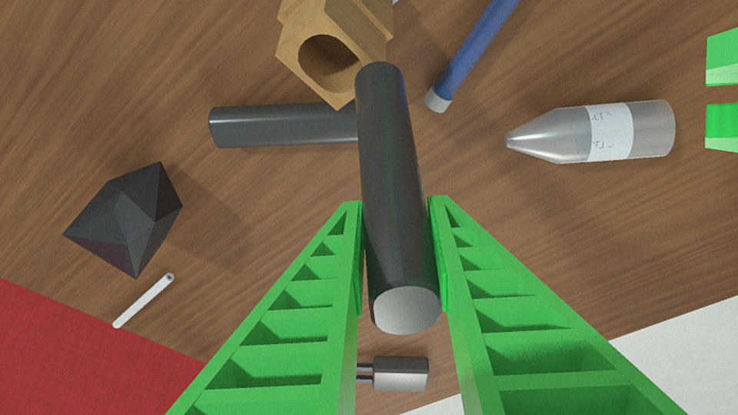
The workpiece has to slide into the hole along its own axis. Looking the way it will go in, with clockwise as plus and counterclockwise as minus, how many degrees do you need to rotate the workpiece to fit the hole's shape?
-37°

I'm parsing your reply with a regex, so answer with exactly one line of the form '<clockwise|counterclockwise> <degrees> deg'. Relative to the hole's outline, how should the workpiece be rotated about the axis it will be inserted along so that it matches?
counterclockwise 37 deg

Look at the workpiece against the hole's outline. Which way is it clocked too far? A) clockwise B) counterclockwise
A

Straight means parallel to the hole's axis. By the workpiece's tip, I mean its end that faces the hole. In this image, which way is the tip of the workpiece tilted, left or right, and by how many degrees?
Left, 4 degrees

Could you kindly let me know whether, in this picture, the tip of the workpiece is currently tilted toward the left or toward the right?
The tip is tilted toward the left.

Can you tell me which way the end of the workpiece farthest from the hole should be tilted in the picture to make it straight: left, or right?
Left

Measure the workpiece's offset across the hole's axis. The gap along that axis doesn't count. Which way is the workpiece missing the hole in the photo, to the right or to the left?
It's missing it to the right.

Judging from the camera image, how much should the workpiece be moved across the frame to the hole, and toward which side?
16 mm toward the left

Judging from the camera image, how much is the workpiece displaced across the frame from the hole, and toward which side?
16 mm toward the right

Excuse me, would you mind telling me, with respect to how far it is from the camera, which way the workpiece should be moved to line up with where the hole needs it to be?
Nearer the camera

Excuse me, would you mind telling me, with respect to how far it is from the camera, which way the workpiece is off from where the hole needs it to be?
Too far from the camera
